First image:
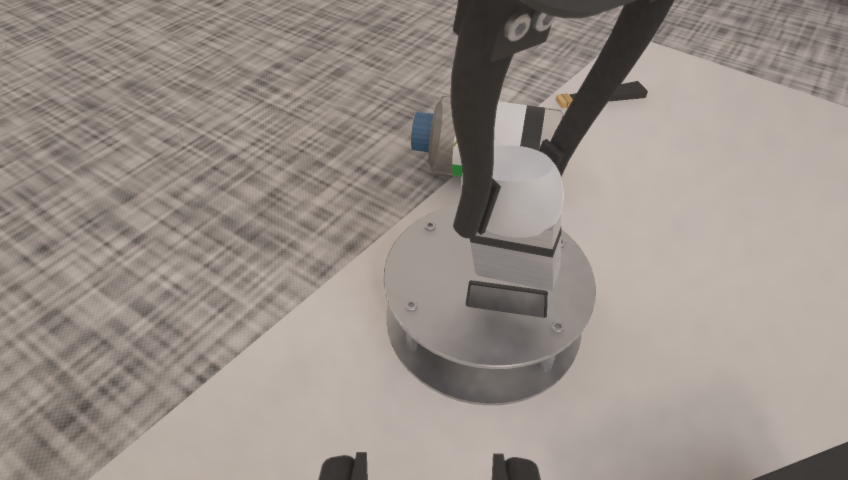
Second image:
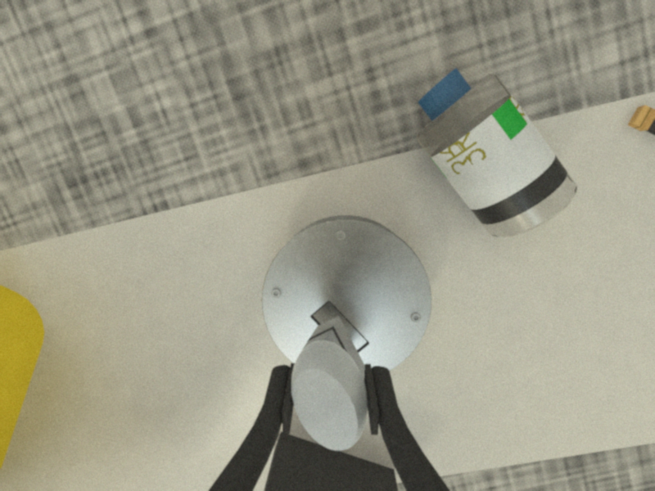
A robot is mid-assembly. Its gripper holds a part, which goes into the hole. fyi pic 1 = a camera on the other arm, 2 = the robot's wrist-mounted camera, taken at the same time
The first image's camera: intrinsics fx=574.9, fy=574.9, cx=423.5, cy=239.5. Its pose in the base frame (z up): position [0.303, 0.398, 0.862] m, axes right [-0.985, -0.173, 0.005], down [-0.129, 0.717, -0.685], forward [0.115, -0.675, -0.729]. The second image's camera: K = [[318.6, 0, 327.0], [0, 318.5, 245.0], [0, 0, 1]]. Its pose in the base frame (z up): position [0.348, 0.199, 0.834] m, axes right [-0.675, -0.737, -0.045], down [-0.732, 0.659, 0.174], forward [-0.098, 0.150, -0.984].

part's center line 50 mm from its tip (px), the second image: (326, 403)
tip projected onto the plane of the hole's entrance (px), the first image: (512, 299)
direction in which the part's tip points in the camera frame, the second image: [0.16, -0.04, 0.99]
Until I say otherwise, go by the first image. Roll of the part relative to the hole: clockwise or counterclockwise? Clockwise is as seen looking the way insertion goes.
clockwise
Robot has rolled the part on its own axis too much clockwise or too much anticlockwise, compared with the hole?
clockwise
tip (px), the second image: (343, 348)
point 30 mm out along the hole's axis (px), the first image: (515, 249)
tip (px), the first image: (517, 272)
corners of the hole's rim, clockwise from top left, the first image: (471, 281), (545, 292), (544, 315), (467, 304)
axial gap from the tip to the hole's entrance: 17 mm
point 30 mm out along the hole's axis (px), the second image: (339, 359)
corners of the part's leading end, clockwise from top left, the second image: (318, 326), (339, 316), (367, 370), (347, 380)
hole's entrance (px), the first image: (506, 298)
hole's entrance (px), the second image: (339, 329)
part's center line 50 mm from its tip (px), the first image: (510, 171)
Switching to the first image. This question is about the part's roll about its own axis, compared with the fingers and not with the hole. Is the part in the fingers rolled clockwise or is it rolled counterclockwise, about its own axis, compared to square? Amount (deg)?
counterclockwise, 29°
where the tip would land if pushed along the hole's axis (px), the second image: (343, 332)
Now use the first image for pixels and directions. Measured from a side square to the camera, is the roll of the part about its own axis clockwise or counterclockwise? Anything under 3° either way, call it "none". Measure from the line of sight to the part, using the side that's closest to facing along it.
clockwise
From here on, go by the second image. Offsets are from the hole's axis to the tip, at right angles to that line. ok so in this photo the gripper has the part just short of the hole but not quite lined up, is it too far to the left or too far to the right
too far to the right
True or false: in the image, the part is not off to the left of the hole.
True
